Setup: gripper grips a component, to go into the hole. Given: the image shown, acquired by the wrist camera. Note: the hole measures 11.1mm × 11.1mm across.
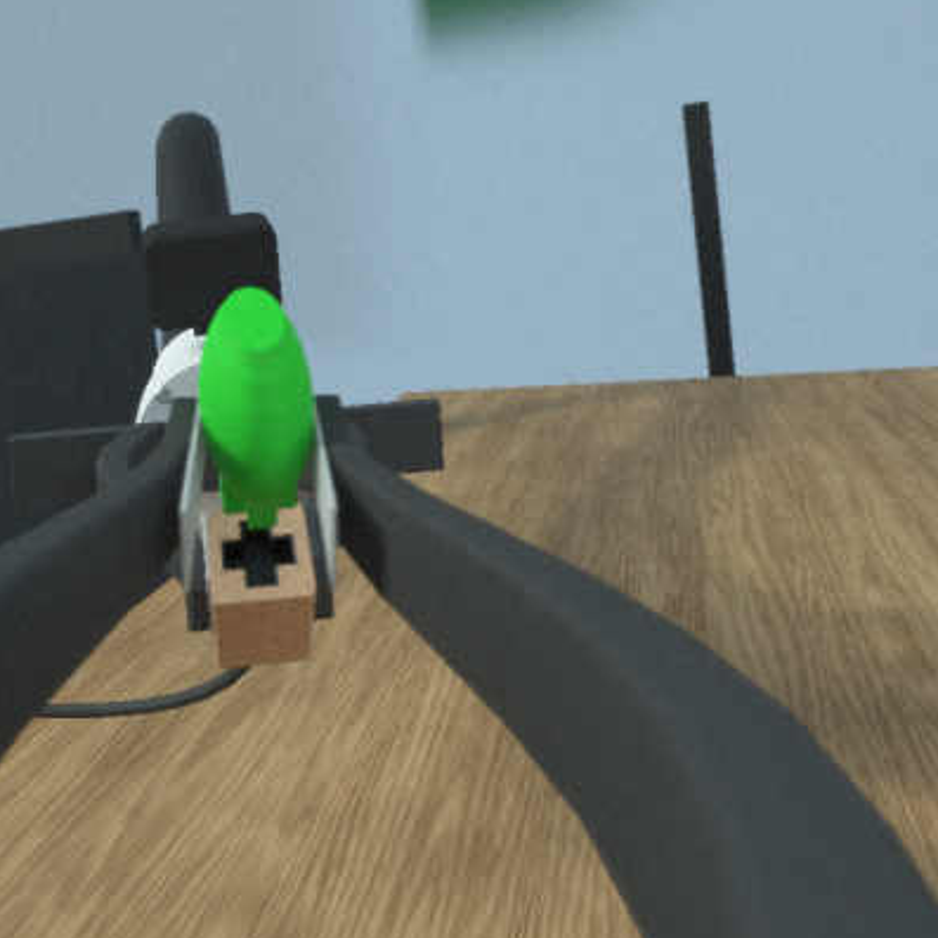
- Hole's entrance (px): (258, 552)
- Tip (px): (258, 501)
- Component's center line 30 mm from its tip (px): (253, 342)
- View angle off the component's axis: 43 deg
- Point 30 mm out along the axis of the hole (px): (258, 442)
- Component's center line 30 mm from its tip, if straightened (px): (257, 372)
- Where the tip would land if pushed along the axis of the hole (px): (258, 551)

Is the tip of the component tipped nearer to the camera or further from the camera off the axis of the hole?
Nearer

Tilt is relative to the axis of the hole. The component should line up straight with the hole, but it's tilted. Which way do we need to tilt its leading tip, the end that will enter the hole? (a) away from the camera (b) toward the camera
a

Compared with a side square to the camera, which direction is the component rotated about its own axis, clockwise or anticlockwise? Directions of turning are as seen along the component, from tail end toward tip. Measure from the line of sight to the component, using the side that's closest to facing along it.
Anticlockwise

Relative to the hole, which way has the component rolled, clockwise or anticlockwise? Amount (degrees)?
Anticlockwise, 1 deg

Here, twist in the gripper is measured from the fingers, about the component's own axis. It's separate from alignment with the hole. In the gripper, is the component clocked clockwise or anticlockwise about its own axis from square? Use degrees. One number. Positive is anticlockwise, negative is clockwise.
7

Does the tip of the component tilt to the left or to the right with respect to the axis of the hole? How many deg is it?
Right, 1 deg

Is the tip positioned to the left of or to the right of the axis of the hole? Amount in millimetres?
0.0 mm
